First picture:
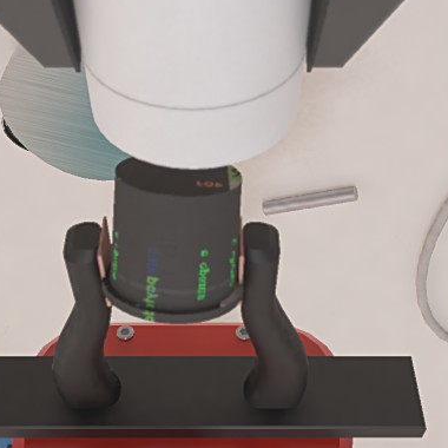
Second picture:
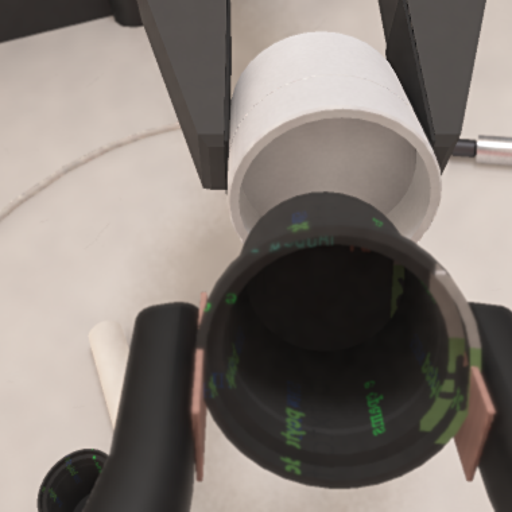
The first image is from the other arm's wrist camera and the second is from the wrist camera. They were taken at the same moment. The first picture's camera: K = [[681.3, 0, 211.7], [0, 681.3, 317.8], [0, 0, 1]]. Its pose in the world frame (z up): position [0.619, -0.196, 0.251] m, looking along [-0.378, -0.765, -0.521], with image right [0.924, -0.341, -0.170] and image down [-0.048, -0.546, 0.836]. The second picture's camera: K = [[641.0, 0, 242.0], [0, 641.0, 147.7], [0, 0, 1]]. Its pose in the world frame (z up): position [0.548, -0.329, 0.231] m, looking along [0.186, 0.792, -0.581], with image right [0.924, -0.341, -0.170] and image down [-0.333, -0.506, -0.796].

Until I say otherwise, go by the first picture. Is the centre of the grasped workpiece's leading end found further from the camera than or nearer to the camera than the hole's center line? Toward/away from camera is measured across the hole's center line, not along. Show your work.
The first picture: leading end at (179, 172), hole at (195, 101)
The second picture: leading end at (323, 274), hole at (334, 201)
Let g be the gap along the axis, d the offset away from the first picture's camera, and s the offset to the right in the first picture
s ≈ -3.2 mm
In the first picture it looks 12.2 mm out along the axis: 0.81 g - 0.58 d - 0.01 s = 12.2
In the second picture it looks 9.4 mm out along the axis: 0.6 g + 0.77 d + 0.22 s = 9.4
Solving: g = 15.7 mm, d = 0.9 mm
Final answer: Further

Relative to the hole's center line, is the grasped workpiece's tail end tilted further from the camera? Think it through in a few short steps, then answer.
Leading end at (179, 172)
20 mm back along its center line: (174, 270)
If it were straight, that would be at (182, 248)
The difference has a component of 27.2 px nearer to the camera
At about 3.74 px/mm, that's 27.2 / 3.74 = 7.3 mm
Its tail end leans asin(7.3 / 20) = 21° that way, so its leading end points further from the camera
Final answer: No

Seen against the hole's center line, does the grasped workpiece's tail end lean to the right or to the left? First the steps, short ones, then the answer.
Leading end at (179, 172)
20 mm back along its center line: (174, 270)
If it were straight, that would be at (182, 248)
The difference has a component of 9.1 px to the left
At about 5.0 px/mm, that's 9.1 / 5.0 = 1.8 mm
Its tail end leans asin(1.8 / 20) = 5° that way, so its leading end points to the right
Final answer: Left
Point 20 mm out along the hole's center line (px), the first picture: (197, 193)
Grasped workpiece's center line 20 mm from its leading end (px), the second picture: (333, 344)
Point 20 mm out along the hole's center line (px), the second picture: (353, 293)
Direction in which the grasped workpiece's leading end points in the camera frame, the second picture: [0.07, -0.17, 0.98]
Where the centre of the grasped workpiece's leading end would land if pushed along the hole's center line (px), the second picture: (312, 205)
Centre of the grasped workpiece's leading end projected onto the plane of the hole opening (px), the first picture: (175, 98)
